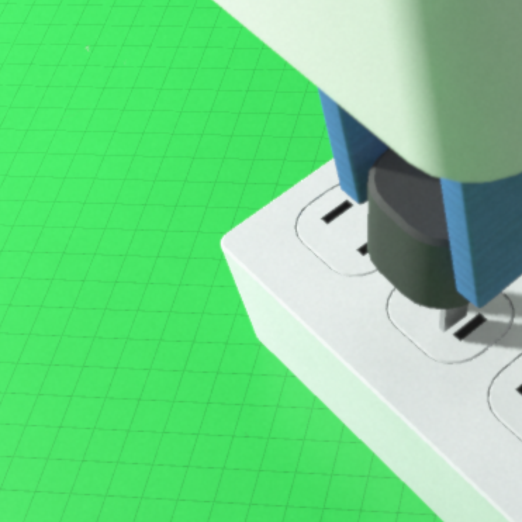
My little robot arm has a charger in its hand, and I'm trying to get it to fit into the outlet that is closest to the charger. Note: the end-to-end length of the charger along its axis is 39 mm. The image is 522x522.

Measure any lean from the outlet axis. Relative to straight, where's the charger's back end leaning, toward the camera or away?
It's leaning toward the camera.

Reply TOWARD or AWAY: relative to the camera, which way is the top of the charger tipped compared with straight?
TOWARD

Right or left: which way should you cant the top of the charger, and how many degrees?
Left, 10 degrees

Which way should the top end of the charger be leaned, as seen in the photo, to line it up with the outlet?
Left

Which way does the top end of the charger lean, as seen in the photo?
Right

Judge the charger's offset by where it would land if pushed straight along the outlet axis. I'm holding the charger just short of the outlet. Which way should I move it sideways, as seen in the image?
Right.

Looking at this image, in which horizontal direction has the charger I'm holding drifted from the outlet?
To the left.
